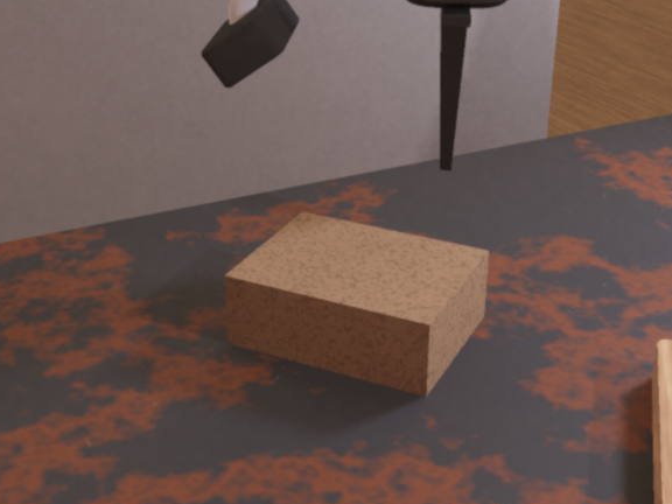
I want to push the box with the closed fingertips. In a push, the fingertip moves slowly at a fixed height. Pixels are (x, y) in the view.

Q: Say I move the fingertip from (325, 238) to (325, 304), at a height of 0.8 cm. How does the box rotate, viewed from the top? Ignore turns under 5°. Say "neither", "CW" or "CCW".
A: CCW
